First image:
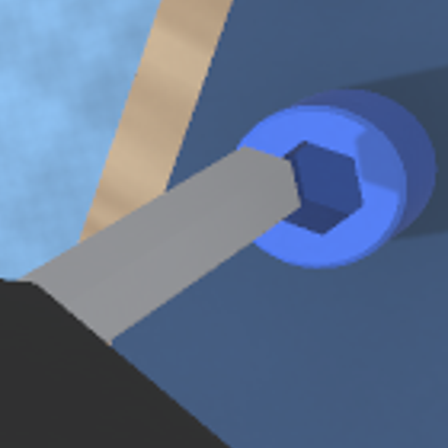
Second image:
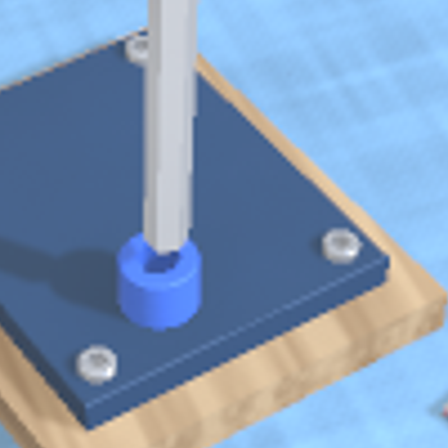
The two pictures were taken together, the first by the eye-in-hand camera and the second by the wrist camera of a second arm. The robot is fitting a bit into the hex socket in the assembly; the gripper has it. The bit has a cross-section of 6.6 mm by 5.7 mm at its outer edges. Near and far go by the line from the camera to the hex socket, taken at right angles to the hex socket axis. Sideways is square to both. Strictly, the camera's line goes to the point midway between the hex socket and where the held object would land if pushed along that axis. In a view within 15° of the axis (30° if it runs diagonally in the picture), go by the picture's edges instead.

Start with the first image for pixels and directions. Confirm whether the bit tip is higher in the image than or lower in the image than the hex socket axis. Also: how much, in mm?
Higher, 2.1 mm
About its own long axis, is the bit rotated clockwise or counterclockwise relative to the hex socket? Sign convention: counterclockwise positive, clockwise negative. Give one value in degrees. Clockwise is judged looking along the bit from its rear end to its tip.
0
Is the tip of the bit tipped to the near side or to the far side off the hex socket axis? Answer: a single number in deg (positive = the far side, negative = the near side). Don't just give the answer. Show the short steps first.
If it were straight, the bit would be seen about 19° from end-on
It's seen about 21° from end-on
Its rear end leans 21 - 19 = 2° to the far side, so its tip points to the near side
Final answer: -2
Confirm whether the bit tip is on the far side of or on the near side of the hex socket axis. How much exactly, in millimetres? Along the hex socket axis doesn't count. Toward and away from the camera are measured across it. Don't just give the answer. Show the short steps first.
The first image: tip at (256, 188), hex socket at (313, 188)
The second image: tip at (166, 240), hex socket at (158, 257)
Let g be the gap along the axis, d the offset away from the first image's camera, and s the offset downward in the first image
s ≈ -2.1 mm
In the first image it looks 3.1 mm out along the axis: 0.31 g + 0.95 d + 0.02 s = 3.1
In the second image it looks 2.5 mm out along the axis: 0.71 g - 0.06 d + 0.7 s = 2.5
Solving: g = 5.7 mm, d = 1.4 mm
Final answer: Far side, 1.4 mm
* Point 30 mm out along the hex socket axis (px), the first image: (174, 271)
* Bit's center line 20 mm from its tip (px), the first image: (155, 253)
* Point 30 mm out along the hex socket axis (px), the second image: (154, 101)
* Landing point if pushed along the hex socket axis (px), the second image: (166, 267)
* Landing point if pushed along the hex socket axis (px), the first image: (279, 175)
